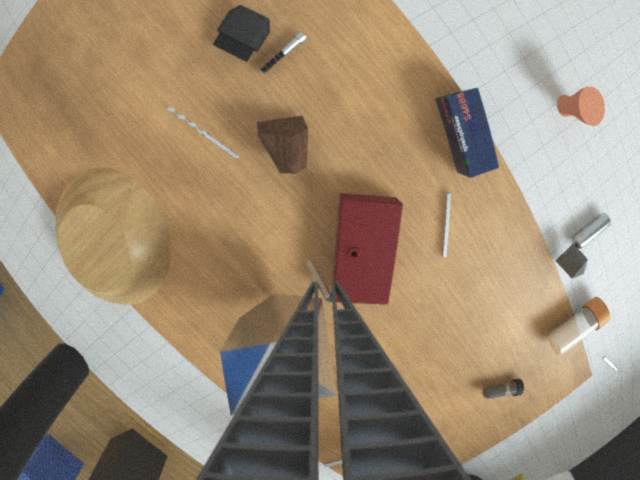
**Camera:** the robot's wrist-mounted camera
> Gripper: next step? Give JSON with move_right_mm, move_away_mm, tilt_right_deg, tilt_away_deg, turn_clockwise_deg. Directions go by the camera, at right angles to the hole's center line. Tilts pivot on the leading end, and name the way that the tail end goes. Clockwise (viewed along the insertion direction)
{"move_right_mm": 26.5, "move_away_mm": 0.0, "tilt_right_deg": -13, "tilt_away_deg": -2, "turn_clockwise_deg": 6}
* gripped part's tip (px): (310, 262)
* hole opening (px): (354, 254)
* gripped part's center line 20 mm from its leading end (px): (317, 277)
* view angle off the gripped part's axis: 26°
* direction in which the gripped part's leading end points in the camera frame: [-0.24, -0.33, 0.92]
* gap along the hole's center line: 7 mm
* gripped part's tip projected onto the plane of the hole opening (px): (310, 258)
